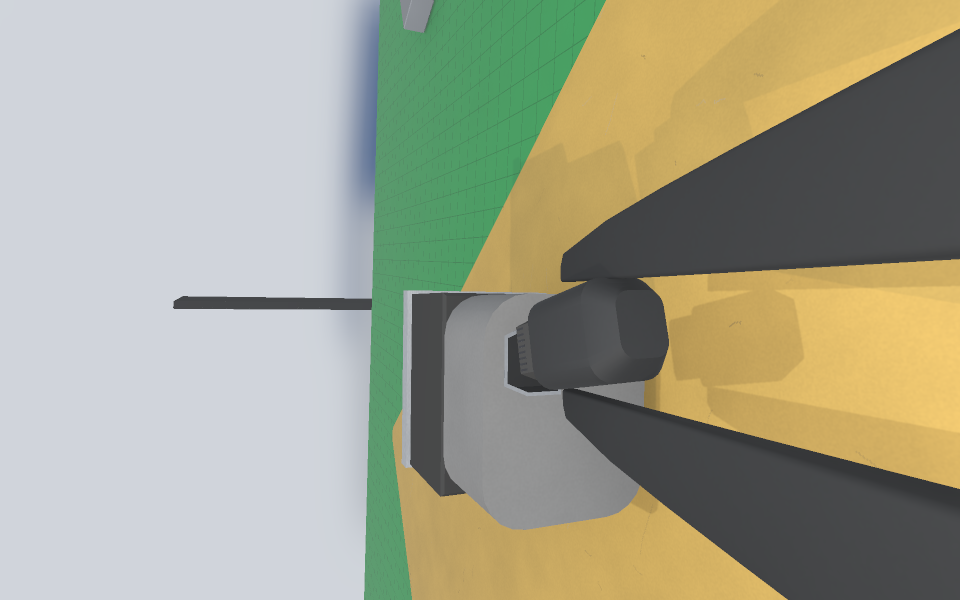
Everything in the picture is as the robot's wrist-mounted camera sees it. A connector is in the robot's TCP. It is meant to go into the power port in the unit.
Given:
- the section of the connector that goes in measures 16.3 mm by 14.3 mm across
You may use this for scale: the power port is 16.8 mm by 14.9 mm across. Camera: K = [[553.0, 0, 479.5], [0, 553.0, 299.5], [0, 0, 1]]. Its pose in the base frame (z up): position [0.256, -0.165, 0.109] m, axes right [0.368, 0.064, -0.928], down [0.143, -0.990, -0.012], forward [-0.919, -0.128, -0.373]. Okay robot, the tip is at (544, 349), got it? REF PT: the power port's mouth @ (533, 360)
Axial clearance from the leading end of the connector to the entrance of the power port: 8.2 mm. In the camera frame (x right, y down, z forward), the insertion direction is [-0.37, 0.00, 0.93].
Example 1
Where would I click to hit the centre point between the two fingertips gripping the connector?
(567, 335)

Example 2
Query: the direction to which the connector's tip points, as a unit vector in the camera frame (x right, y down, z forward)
[-0.36, 0.20, 0.91]

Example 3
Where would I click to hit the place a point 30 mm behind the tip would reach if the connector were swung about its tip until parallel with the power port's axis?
(617, 361)

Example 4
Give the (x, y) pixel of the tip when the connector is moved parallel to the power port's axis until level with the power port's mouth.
(528, 346)

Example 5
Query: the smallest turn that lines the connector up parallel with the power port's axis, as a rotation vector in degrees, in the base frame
[0, 0, -12]

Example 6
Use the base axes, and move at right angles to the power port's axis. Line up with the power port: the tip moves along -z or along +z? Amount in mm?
-z, 1 mm

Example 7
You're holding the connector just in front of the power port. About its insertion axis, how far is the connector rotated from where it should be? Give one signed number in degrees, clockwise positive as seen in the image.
-2°

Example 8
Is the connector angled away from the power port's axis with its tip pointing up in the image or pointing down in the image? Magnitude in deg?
Down, 11°

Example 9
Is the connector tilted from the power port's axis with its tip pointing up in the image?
No

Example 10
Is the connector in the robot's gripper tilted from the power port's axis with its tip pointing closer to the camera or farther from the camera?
Farther

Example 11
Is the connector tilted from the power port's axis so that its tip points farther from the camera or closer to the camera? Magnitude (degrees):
Farther, 2°

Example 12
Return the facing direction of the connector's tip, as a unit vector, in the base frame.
[-0.94, -0.34, 0.00]

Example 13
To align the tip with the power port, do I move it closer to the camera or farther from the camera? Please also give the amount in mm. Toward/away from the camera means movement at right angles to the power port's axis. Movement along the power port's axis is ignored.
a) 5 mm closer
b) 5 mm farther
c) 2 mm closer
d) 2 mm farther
d

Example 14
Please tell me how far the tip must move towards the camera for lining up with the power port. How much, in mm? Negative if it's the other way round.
-2
